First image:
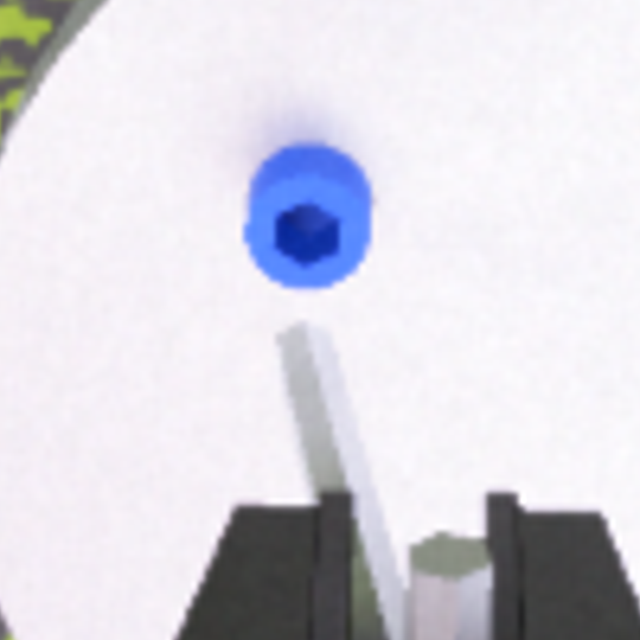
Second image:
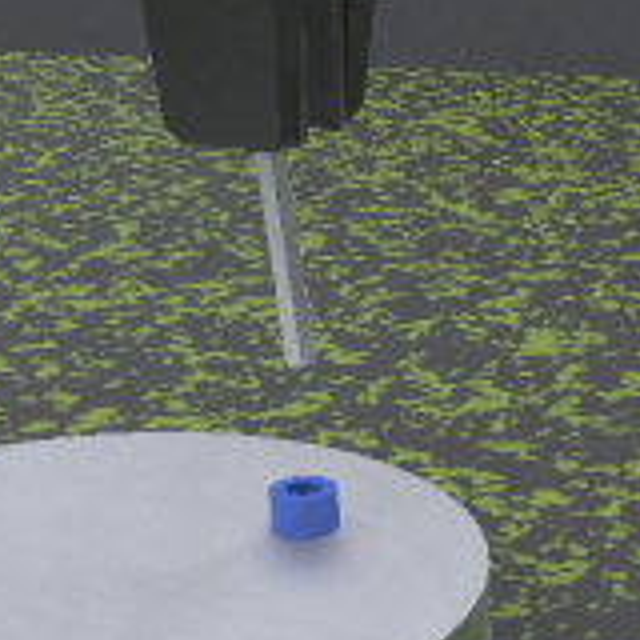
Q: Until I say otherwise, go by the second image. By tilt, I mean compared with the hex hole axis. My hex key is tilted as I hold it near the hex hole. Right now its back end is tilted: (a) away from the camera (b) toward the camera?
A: b
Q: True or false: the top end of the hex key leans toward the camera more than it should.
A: True
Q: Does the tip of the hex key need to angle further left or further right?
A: Further left
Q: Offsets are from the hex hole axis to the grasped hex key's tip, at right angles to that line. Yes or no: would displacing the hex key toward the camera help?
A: No
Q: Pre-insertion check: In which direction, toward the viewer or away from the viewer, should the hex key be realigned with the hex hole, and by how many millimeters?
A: Away from the viewer, 0.6 mm
